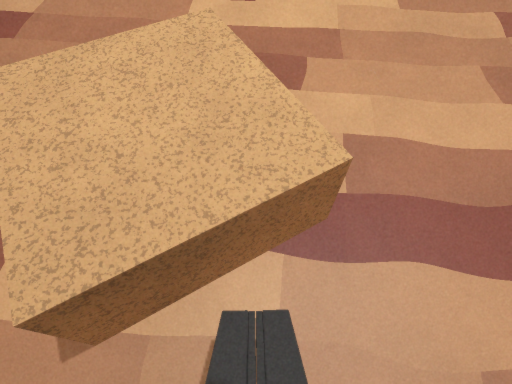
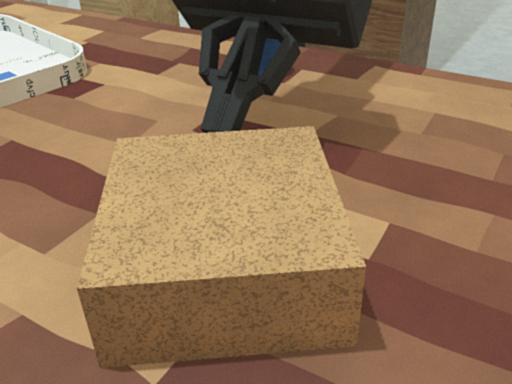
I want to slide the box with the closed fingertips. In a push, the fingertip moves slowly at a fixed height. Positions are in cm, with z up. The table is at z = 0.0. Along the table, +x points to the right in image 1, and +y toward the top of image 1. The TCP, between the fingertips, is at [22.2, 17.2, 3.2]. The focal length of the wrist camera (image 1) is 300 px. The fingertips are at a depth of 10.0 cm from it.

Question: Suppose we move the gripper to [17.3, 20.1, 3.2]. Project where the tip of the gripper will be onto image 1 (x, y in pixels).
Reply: [128, 246]

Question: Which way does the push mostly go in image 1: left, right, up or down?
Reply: left

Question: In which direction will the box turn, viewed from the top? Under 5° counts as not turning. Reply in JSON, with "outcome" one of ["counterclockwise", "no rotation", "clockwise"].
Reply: {"outcome": "clockwise"}
